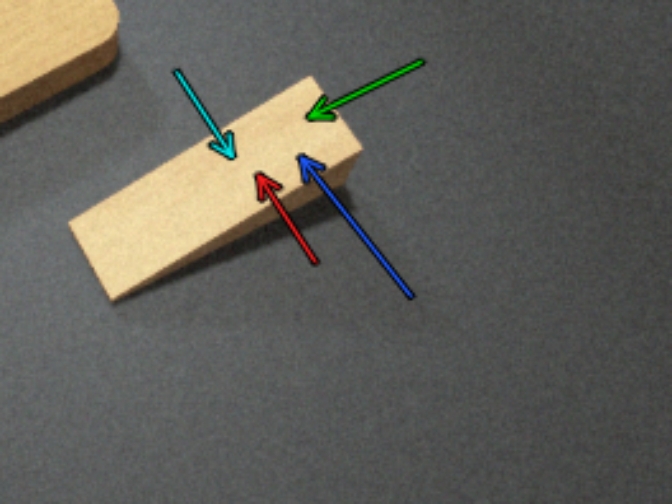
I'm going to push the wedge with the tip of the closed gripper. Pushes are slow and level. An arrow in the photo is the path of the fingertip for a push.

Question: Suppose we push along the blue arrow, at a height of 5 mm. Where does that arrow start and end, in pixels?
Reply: From (411, 296) to (301, 158)

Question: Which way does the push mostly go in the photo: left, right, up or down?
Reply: up

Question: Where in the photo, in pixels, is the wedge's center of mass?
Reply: (240, 178)

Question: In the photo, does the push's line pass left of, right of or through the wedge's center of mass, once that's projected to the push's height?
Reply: Right of it

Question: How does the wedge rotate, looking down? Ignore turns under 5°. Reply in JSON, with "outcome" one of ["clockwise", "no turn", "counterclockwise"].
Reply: {"outcome": "counterclockwise"}
